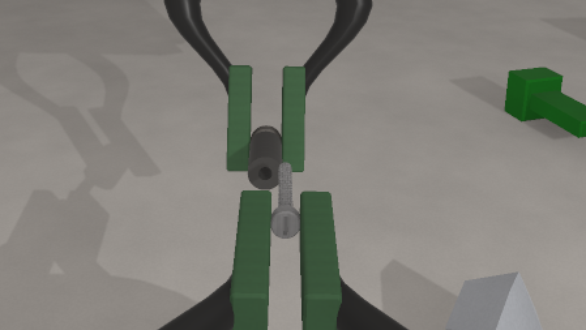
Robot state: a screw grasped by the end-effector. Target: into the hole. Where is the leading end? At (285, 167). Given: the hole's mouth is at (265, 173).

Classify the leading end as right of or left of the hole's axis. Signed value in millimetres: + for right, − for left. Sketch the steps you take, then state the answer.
Leading end at (285, 167), hole at (265, 173)
Gap along the axis ≈ 7.5 mm
Pushed straight in, it lands at (284, 155)
Its miss has a component of 19.6 px right
Scale that way ≈ 4.15 px/mm
Offset = 19.6 / 4.15 = 4.7 mm
Answer: 4.7
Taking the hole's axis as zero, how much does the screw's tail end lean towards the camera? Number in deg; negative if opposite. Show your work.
If it were straight, the screw would be seen about 23° from end-on
It's seen about 24° from end-on
Its tail end leans 24 - 23 = 1° away from the camera, so its leading end points towards the camera
Answer: -1
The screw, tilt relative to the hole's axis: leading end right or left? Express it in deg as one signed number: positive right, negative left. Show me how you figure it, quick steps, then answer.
Leading end at (285, 167)
20 mm back along its center line: (285, 209)
If it were straight, that would be at (287, 208)
The difference has a component of 1.8 px left
At about 5.01 px/mm, that's 1.8 / 5.01 = 0.4 mm
Its tail end leans asin(0.4 / 20) = 1° that way, so its leading end points right
Answer: 1
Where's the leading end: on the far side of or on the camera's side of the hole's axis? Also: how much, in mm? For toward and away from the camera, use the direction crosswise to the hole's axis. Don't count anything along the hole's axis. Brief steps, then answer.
Leading end at (285, 167), hole at (265, 173)
Gap along the axis ≈ 7.5 mm
Pushed straight in, it lands at (284, 155)
Its miss has a component of 17.9 px towards the camera
Scale that way ≈ 3.91 px/mm
Offset = 17.9 / 3.91 = 4.6 mm
Answer: 4.6 mm to the camera's side
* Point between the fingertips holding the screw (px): (285, 209)
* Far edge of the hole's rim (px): (265, 180)
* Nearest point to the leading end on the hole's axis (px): (264, 187)
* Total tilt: 1 degree
